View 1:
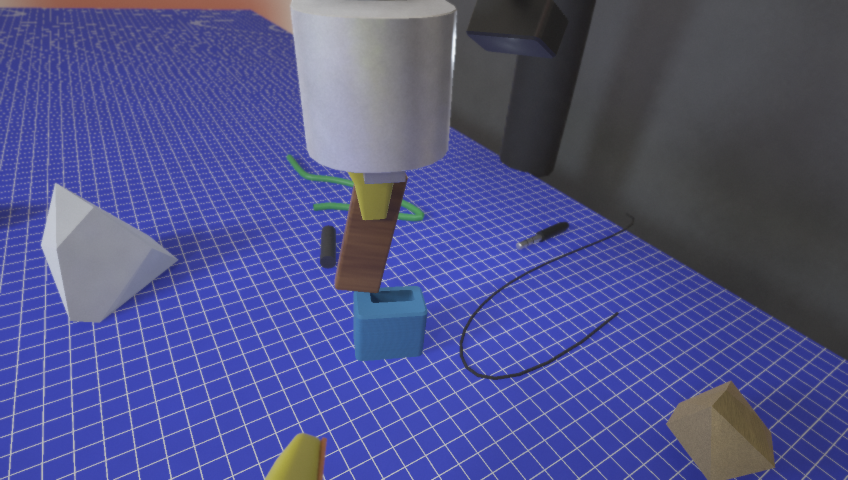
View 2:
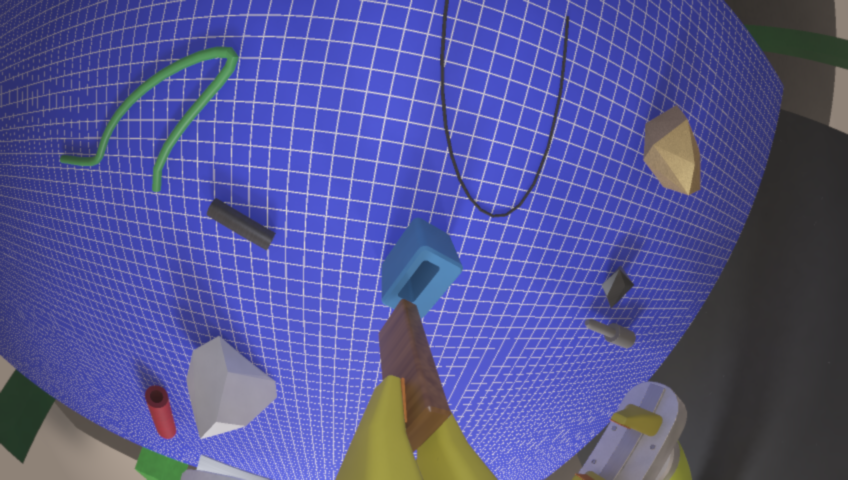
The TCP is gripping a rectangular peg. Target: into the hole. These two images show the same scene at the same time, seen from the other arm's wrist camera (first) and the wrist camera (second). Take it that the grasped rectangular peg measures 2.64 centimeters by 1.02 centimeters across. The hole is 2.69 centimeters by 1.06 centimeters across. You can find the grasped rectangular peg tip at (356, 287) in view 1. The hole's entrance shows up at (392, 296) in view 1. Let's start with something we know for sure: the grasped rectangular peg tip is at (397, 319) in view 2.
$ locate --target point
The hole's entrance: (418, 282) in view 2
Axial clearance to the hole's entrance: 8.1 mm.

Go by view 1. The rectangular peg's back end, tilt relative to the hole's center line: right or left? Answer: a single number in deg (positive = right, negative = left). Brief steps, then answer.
Tip at (356, 287)
30 mm back along its center line: (366, 245)
If it were straight, that would be at (356, 246)
The difference has a component of 8.9 px right
At about 1.78 px/mm, that's 8.9 / 1.78 = 5.0 mm
Its back end leans asin(5.0 / 30) = 10° that way, so its tip points left
=> 10
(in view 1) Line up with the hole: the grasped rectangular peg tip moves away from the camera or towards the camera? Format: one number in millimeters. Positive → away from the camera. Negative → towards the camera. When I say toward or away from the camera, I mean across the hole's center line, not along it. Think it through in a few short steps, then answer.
View 1: tip at (356, 287), hole at (392, 296)
View 2: tip at (397, 319), hole at (418, 282)
Let g be the gap along the axis, d the offset away from view 1's camera, and s the offset to the right in view 1
s ≈ -21.9 mm
In view 1 it looks 3.7 mm out along the axis: 0.76 g + 0.65 d + 0.03 s = 3.7
In view 2 it looks 17.9 mm out along the axis: 0.59 g - 0.62 d - 0.53 s = 17.9
Solving: g = 7.9 mm, d = -2.6 mm
=> 2.6
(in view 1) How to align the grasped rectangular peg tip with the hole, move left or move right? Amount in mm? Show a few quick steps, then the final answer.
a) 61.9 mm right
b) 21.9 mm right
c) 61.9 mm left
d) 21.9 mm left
Tip at (356, 287), hole at (392, 296)
Gap along the axis ≈ 8.1 mm
Pushed straight in, it lands at (356, 298)
Its miss has a component of 35.9 px left
Scale that way ≈ 1.64 px/mm
Offset = 35.9 / 1.64 = 21.9 mm
=> b
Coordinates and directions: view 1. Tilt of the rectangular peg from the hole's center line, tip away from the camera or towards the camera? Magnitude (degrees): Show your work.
If it were straight, the rectangular peg would be seen about 51° from end-on
It's seen about 55° from end-on
Its back end leans 55 - 51 = 4° away from the camera, so its tip points towards the camera
=> 4° towards
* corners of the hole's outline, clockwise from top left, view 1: (369, 291), (412, 289), (415, 300), (371, 303)
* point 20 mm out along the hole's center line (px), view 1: (394, 270)
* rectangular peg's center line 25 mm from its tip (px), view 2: (402, 347)
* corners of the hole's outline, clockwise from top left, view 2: (424, 258), (441, 267), (412, 303), (396, 295)
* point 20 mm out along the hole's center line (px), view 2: (422, 306)
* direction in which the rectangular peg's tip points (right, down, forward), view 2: [-0.17, -0.30, 0.94]
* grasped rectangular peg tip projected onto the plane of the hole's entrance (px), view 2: (396, 310)
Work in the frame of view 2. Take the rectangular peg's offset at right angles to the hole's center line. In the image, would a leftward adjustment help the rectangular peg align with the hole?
No
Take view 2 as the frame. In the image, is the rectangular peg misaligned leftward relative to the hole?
Yes
